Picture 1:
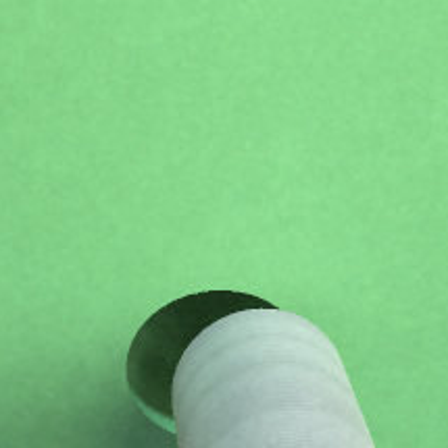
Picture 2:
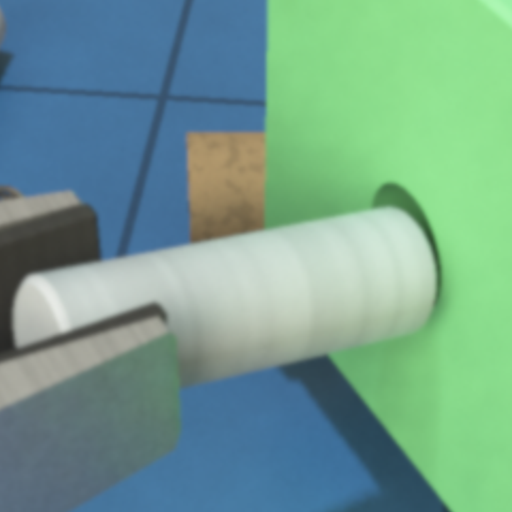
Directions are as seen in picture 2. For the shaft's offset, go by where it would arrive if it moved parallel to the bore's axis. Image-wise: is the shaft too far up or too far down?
Too far down

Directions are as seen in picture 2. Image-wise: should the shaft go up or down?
Up

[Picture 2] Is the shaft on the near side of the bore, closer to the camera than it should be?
Yes

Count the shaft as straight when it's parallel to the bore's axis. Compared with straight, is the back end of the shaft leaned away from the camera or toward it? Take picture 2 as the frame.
Toward the camera

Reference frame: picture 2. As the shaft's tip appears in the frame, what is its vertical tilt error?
Tip tilted down

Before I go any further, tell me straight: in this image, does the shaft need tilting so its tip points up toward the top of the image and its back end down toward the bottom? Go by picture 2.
Yes

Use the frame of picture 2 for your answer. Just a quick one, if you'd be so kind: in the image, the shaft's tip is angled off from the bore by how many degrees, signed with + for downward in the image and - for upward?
+6°
